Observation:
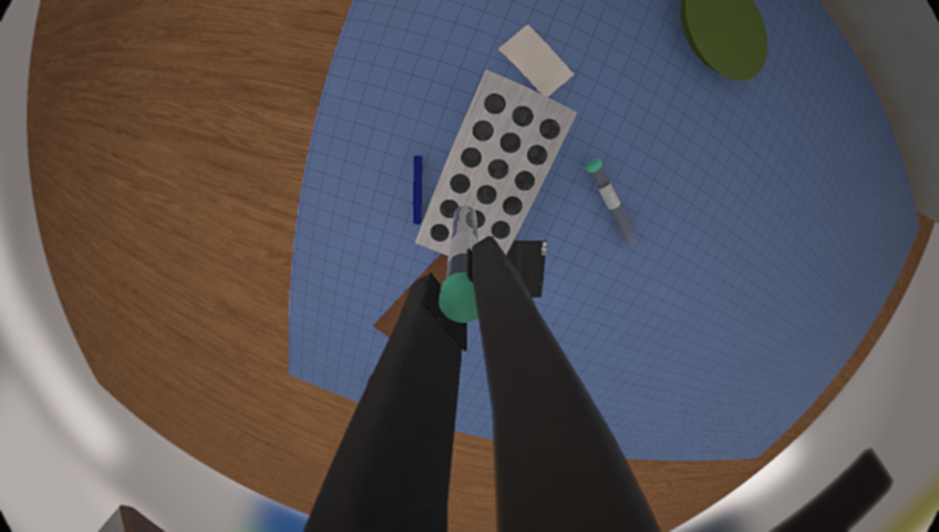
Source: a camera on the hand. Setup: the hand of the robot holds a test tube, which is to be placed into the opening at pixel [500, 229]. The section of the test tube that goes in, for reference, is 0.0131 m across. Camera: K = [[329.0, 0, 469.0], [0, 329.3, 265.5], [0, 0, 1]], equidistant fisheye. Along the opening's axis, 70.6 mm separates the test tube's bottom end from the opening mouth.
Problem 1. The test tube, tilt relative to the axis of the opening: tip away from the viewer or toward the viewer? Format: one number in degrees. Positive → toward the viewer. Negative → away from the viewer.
-2

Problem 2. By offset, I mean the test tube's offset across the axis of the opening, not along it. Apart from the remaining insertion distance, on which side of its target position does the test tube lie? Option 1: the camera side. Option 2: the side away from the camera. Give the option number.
1

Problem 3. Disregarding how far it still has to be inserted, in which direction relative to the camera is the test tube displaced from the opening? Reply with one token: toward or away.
toward

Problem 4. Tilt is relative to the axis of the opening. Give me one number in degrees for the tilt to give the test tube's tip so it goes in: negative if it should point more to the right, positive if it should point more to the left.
-3°

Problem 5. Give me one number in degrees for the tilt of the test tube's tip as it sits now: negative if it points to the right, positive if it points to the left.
+3°

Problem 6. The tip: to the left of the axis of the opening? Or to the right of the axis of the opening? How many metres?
0.0243 m left

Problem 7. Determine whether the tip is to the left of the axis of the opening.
Yes

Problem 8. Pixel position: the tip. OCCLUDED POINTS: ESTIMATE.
x=465, y=215

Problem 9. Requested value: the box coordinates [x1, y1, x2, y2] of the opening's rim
[490, 220, 510, 239]

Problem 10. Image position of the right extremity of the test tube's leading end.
x=475, y=215

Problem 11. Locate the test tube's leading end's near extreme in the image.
x=464, y=206

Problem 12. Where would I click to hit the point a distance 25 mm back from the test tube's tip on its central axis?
x=464, y=229

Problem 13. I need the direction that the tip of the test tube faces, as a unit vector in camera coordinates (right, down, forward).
[-0.01, -0.43, 0.90]

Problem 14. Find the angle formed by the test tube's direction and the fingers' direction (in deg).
0

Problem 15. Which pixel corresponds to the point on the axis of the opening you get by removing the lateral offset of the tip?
x=505, y=270

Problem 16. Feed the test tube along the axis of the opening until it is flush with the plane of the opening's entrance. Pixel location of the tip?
x=470, y=187

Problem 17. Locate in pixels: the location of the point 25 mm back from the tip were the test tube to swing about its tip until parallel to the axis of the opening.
x=462, y=231
